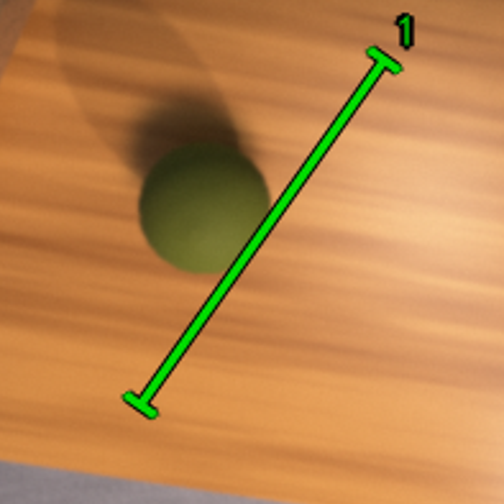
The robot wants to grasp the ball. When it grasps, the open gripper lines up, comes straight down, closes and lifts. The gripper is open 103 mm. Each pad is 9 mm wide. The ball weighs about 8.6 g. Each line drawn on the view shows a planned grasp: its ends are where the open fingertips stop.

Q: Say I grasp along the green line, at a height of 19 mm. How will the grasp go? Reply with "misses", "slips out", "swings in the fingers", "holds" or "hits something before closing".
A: slips out
